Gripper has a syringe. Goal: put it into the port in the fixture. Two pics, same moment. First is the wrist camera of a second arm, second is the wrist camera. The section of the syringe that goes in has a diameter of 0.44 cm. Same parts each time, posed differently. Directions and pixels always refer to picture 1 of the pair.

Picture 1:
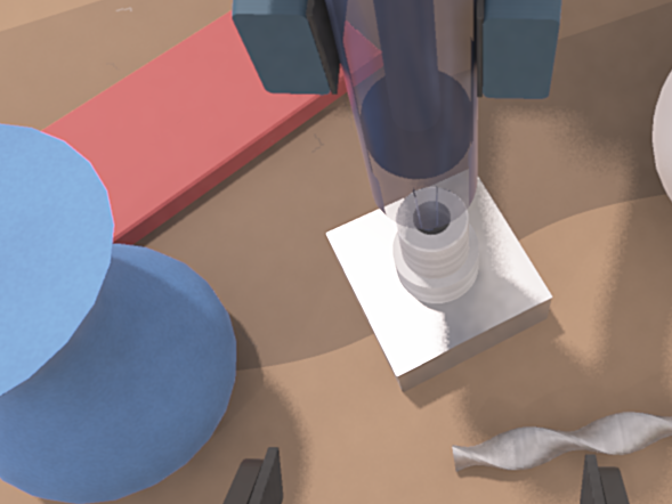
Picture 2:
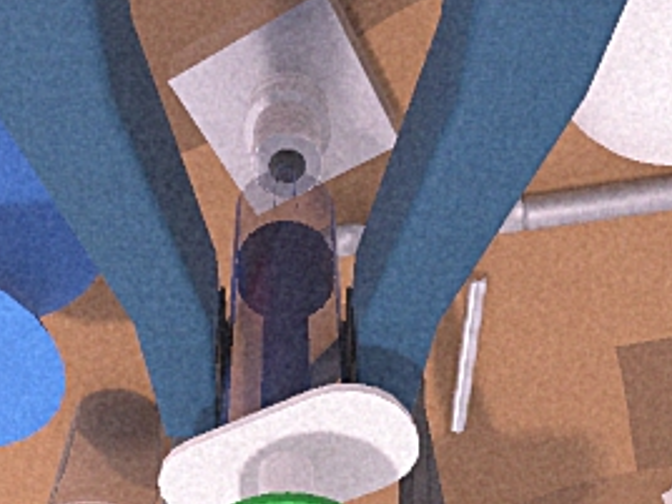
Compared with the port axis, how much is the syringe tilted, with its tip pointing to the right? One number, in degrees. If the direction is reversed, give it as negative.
0
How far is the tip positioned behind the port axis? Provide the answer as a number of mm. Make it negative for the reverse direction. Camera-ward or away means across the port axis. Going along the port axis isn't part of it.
-1.0
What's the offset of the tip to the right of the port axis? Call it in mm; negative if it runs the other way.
-0.7
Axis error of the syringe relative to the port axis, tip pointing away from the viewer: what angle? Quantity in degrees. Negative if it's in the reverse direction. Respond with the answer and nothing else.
0
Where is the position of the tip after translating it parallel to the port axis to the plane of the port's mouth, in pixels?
(428, 222)
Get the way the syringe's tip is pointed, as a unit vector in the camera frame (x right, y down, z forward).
[0.00, 0.45, 0.89]

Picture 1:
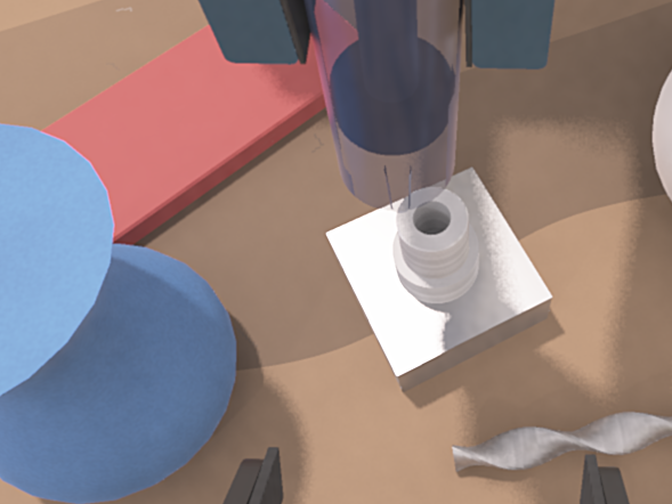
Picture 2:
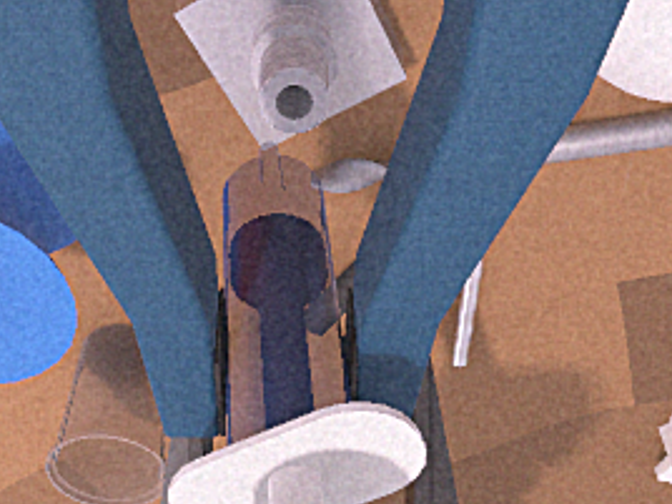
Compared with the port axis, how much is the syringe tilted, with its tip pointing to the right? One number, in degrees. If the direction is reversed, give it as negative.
-3
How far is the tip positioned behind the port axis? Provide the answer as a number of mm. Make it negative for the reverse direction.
-2.3
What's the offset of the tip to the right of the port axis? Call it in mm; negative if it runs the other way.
-5.4
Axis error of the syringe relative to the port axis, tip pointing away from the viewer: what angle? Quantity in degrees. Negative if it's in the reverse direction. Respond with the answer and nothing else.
1
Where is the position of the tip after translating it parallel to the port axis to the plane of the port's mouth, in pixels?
(405, 232)
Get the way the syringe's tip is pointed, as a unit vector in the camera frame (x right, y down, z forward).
[-0.06, 0.44, 0.90]

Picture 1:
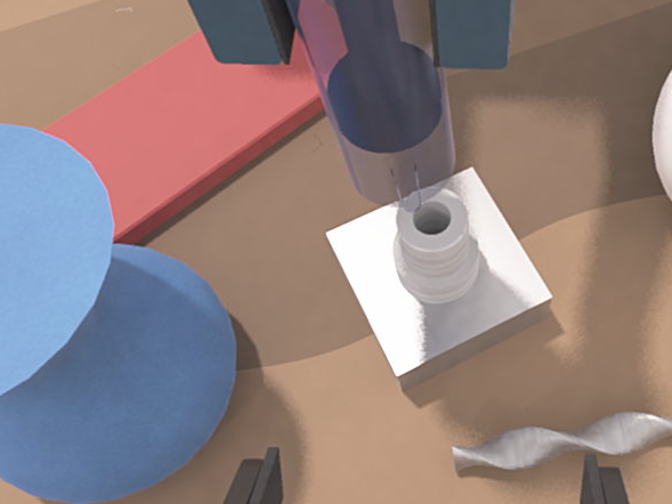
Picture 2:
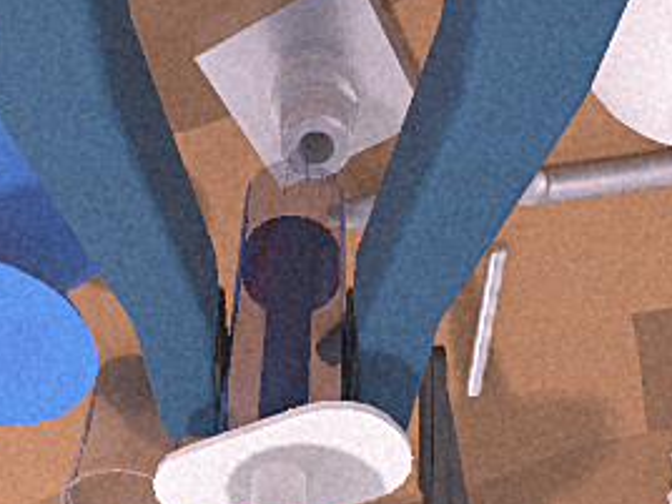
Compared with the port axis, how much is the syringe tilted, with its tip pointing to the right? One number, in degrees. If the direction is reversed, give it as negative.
2
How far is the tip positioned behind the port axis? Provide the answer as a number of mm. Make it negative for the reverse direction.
1.4
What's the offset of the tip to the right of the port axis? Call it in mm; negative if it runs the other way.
-3.4
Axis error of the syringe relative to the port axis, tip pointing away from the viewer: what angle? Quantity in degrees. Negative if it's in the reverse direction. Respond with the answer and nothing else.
-1
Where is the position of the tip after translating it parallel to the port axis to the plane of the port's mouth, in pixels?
(413, 214)
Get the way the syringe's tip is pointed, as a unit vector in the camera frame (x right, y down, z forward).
[0.04, 0.46, 0.89]

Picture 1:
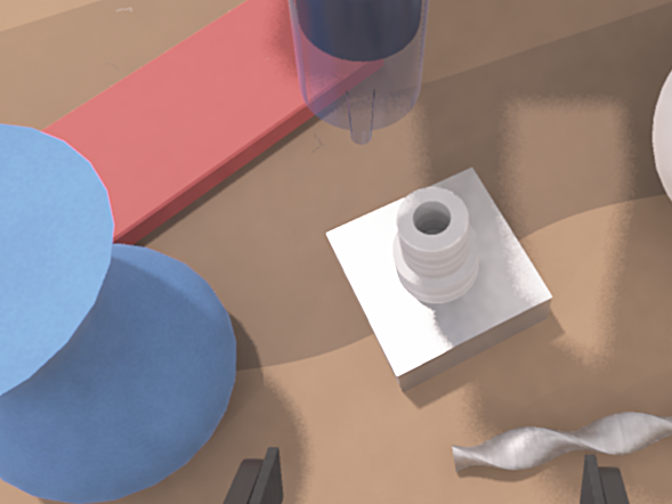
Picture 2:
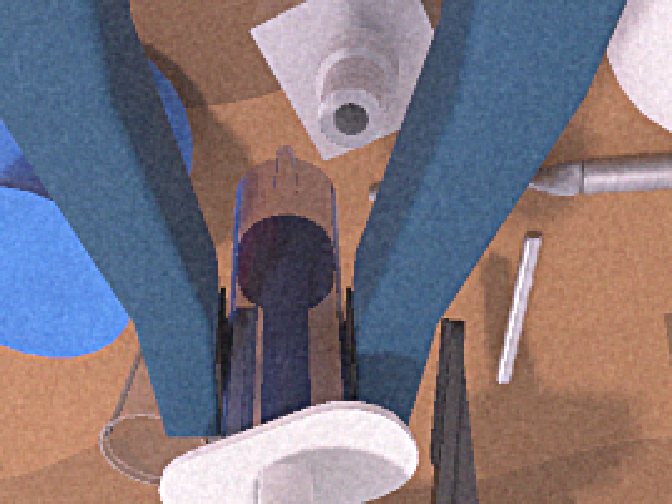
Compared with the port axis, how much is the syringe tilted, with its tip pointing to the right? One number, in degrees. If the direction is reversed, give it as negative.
-7
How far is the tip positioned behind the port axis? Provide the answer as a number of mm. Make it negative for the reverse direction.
6.8
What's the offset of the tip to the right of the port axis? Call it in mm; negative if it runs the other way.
-9.9
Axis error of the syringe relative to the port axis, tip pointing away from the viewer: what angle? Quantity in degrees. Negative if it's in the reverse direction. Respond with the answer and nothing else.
2
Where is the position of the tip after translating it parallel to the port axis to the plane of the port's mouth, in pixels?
(375, 196)
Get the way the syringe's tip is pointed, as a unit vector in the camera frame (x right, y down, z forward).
[-0.12, 0.45, 0.89]

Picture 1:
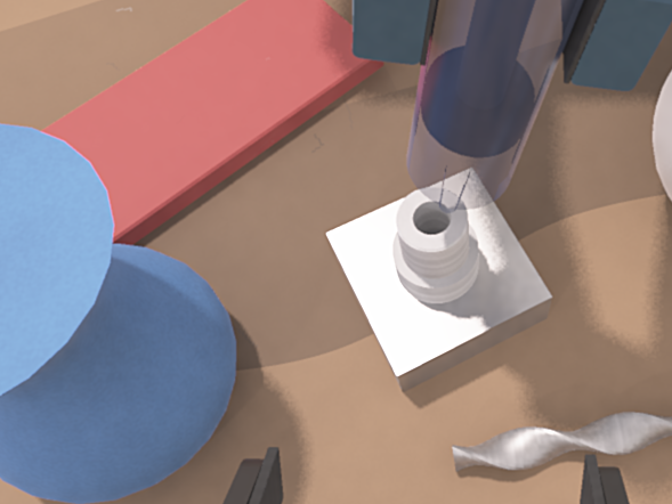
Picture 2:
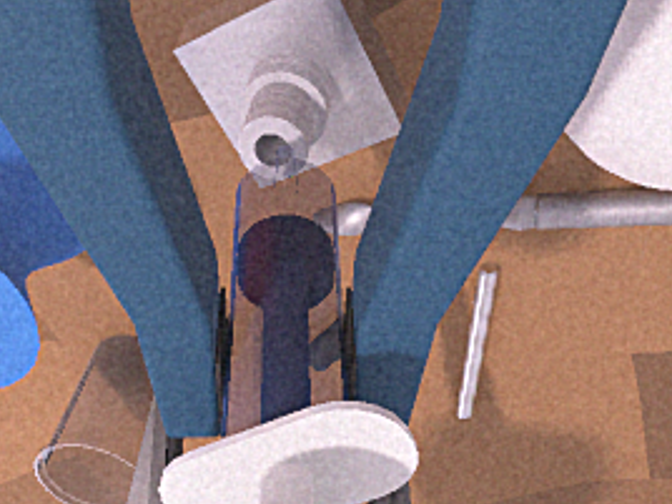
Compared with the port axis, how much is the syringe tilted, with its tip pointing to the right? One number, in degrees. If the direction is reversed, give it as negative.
-9
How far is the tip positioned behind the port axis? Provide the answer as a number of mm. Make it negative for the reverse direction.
1.0
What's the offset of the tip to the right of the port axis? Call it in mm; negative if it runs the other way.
3.3
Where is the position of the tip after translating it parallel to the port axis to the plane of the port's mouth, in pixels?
(448, 211)
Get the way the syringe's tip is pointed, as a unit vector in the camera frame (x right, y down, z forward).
[-0.16, 0.45, 0.88]
